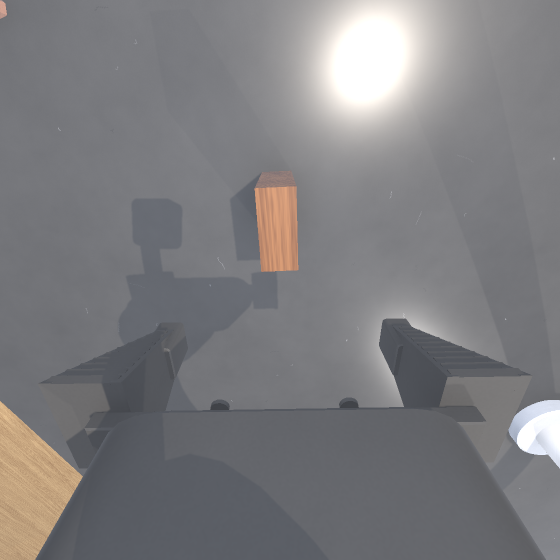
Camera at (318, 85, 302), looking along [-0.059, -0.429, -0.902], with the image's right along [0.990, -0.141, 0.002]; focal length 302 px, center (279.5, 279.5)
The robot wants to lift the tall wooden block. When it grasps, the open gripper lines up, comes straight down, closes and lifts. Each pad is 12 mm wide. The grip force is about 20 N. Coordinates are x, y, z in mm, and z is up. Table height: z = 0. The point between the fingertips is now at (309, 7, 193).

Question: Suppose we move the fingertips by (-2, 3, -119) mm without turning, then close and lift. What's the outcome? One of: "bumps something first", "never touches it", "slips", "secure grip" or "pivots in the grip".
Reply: secure grip
